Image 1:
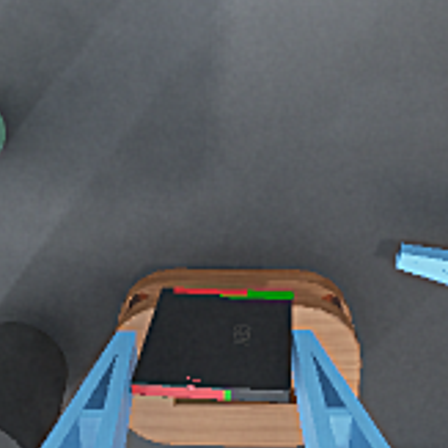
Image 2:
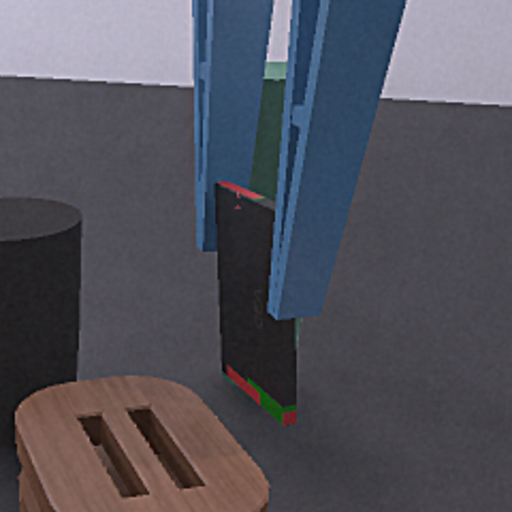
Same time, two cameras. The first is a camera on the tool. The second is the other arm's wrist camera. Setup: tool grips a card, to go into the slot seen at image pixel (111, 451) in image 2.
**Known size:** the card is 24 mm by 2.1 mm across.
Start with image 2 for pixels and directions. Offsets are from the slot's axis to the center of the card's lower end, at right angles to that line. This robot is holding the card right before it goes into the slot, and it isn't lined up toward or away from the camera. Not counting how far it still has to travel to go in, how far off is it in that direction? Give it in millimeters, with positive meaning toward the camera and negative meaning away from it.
-11 mm
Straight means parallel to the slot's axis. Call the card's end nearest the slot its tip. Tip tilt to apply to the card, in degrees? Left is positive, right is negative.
+5°
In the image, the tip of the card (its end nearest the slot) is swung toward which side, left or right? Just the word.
right
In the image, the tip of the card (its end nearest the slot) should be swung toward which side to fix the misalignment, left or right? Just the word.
left
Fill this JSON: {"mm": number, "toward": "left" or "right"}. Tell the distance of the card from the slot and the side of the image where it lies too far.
{"mm": 22, "toward": "right"}
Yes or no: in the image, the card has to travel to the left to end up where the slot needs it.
Yes
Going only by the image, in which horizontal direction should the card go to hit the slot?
Leftward
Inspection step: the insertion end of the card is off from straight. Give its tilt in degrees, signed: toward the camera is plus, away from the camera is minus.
3°
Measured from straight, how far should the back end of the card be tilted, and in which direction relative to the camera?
3°, toward the camera
